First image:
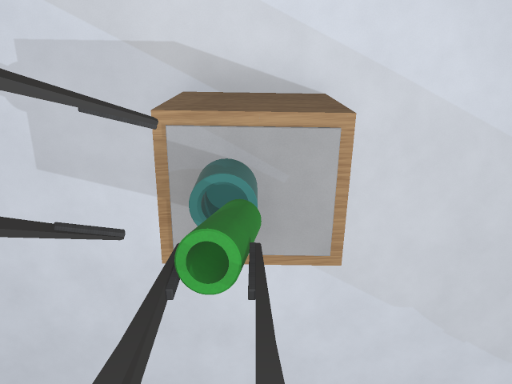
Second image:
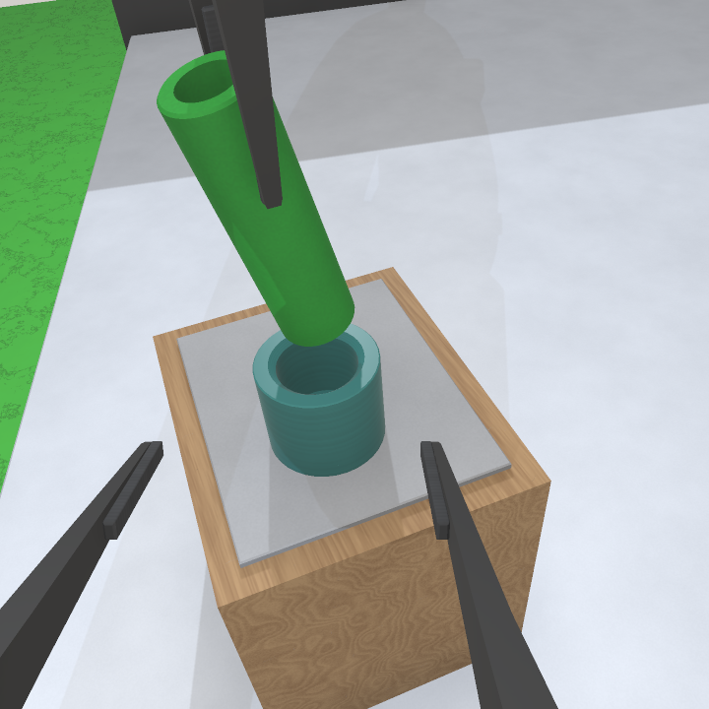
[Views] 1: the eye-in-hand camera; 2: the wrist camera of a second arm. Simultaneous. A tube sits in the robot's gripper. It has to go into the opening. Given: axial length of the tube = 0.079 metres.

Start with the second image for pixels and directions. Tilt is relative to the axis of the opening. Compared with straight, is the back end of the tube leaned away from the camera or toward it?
Toward the camera
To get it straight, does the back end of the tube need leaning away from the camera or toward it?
Away from the camera
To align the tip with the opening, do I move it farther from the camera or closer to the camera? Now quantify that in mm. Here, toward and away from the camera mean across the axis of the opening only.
10.2 mm closer
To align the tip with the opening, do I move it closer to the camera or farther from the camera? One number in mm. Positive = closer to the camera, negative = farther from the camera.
+10.2
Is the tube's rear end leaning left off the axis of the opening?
yes
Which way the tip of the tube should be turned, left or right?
It should be turned to the left.
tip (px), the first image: x=239, y=220
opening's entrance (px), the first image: x=223, y=206
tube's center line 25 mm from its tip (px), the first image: x=232, y=230
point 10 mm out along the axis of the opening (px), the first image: x=221, y=213
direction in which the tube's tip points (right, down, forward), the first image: [0.10, -0.11, 0.99]
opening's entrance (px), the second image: x=316, y=359
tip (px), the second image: x=317, y=315
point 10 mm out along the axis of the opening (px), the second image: x=312, y=334
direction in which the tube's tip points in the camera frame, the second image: [0.25, 0.58, 0.78]
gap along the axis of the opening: 8.4 mm
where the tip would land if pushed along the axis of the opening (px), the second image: x=320, y=335
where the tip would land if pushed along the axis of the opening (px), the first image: x=240, y=214
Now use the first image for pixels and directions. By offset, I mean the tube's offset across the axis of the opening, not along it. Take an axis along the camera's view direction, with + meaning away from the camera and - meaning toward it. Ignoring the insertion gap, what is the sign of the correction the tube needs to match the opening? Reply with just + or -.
-
